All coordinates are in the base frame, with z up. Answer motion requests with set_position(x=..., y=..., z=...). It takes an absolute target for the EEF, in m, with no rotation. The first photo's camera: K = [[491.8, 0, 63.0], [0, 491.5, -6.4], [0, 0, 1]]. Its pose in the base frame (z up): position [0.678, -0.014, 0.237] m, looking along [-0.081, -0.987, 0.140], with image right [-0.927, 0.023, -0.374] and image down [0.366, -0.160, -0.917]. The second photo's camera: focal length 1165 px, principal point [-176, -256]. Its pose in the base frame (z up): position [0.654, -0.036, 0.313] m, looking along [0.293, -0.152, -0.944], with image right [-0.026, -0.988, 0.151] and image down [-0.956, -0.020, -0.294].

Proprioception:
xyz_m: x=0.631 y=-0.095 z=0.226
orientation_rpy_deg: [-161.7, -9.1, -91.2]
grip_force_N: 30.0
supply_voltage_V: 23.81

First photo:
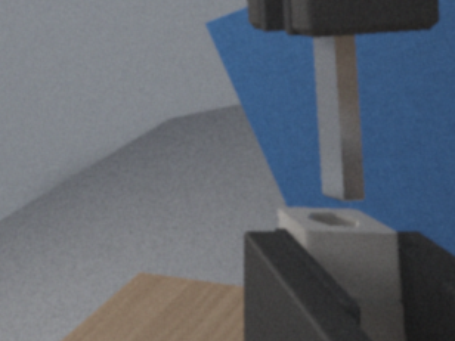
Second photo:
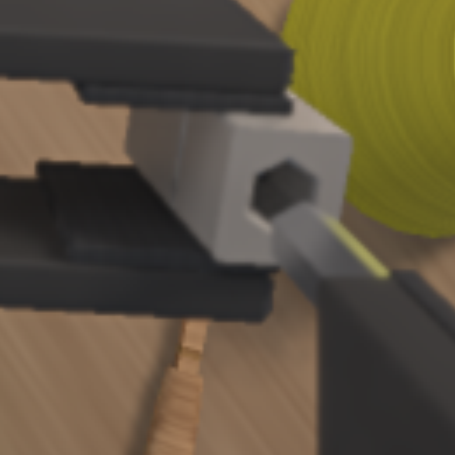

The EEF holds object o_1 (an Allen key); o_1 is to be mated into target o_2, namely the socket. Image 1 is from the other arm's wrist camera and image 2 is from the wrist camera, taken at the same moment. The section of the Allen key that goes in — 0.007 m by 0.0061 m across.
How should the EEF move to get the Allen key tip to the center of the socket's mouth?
set_position(x=0.634, y=-0.095, z=0.223)
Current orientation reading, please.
[-161.7, -9.1, -91.2]
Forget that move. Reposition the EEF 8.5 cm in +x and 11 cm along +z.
set_position(x=0.716, y=-0.095, z=0.336)
